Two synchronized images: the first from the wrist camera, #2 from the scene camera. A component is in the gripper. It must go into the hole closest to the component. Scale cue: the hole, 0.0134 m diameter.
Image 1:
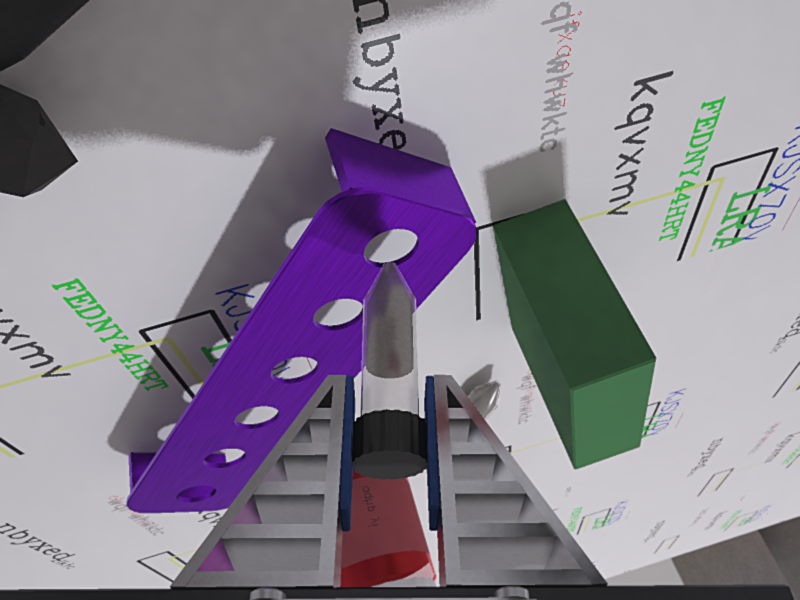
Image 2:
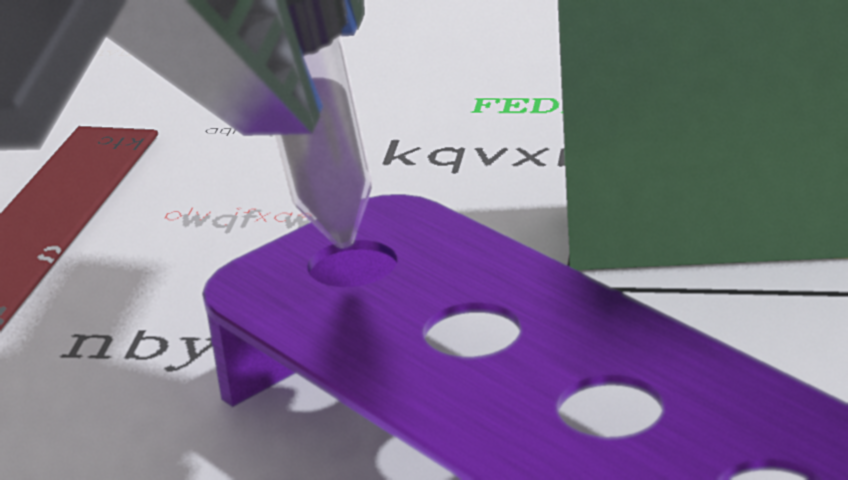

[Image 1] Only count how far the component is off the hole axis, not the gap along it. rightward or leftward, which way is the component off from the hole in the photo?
leftward

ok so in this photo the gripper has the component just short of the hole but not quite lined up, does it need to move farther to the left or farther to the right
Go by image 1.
farther to the right

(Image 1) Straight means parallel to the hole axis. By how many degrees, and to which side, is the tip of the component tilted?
15° to the right
